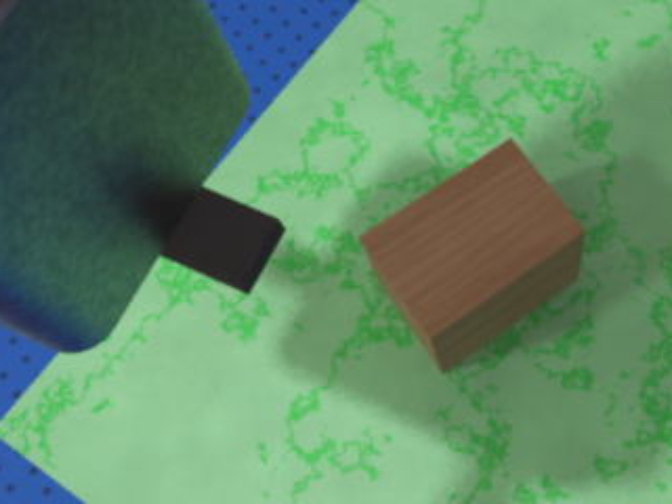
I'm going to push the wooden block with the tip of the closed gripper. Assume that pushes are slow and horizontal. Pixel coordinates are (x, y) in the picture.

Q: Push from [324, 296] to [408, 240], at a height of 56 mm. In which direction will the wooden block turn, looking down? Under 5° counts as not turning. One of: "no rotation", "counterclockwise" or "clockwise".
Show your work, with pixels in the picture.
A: In the picture, it goes mostly right.
The center of mass is at [475, 259]. Projected to the push's height, it's at [472, 238].
The push's line passes above the center of mass.
Pushing right, above the center of mass, turns it clockwise.
Answer: clockwise
